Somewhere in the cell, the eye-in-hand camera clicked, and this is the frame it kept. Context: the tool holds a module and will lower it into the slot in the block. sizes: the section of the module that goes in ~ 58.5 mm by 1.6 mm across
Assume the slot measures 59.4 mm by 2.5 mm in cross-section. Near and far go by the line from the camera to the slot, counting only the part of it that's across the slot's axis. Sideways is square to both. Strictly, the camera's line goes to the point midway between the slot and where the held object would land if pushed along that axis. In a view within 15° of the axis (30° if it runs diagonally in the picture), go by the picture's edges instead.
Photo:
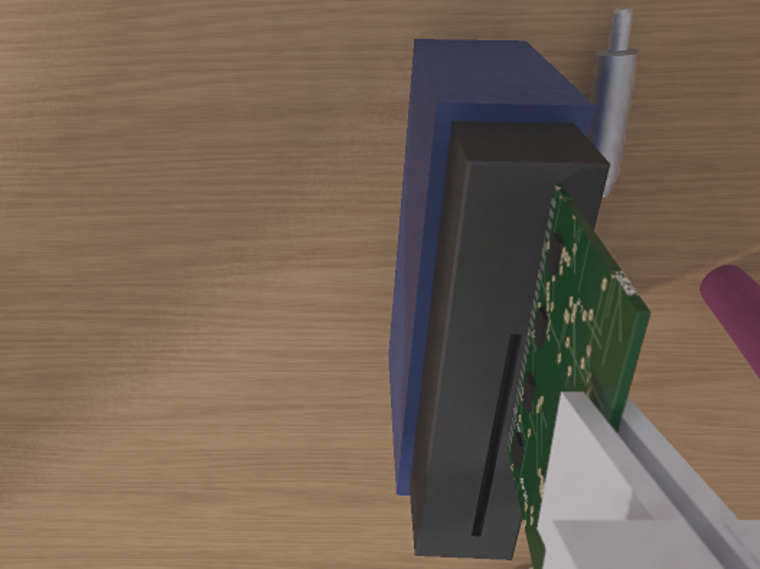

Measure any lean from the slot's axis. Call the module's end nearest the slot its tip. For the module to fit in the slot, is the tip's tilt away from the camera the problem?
Yes
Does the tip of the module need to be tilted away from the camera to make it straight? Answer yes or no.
no
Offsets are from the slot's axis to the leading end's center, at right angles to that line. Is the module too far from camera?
No
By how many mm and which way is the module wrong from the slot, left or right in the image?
14.6 mm right
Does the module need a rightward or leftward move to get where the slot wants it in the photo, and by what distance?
Leftward, 14.6 mm
